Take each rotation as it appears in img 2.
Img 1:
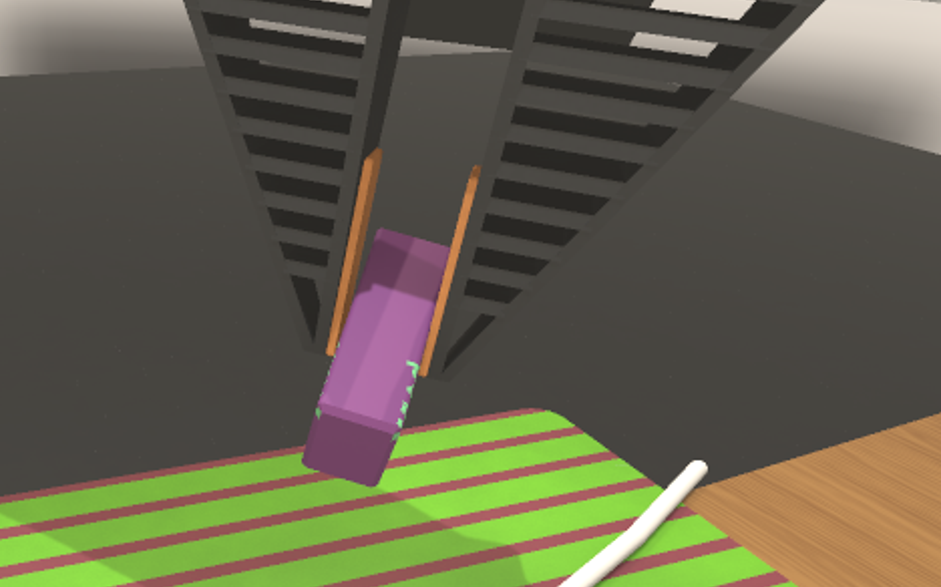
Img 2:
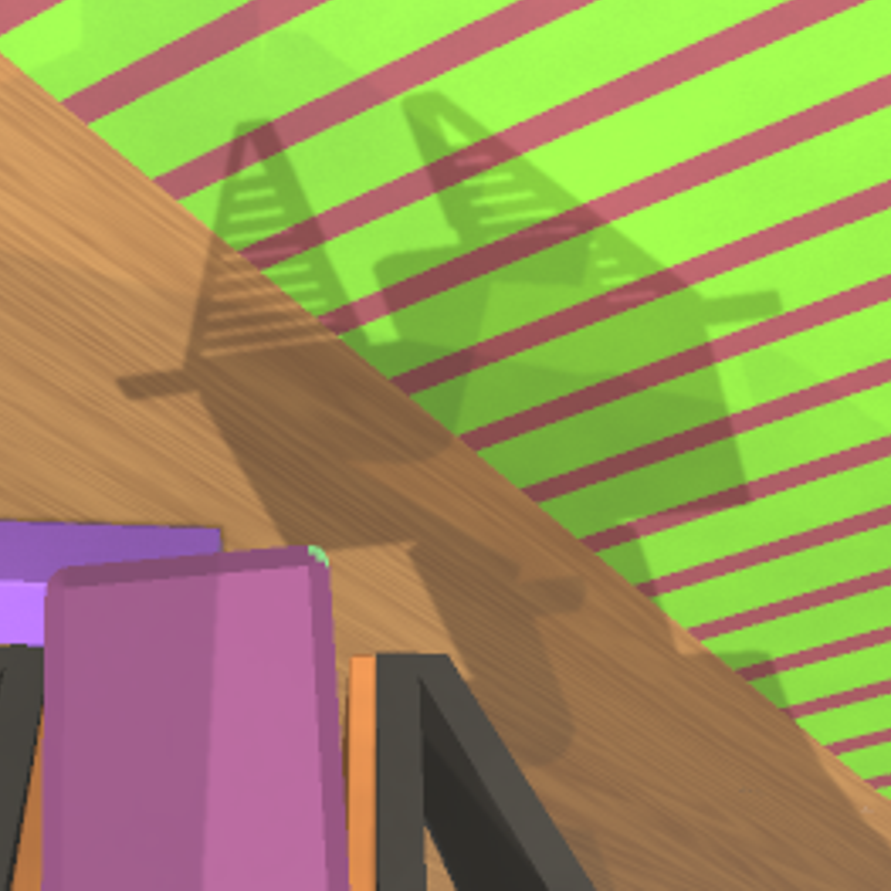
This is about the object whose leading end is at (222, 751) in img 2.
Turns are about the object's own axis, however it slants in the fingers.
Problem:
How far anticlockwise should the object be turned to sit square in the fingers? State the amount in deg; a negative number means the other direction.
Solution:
-6.2
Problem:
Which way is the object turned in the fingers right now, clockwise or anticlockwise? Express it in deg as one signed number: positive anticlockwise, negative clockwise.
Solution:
6.2
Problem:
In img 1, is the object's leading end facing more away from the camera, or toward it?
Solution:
Toward
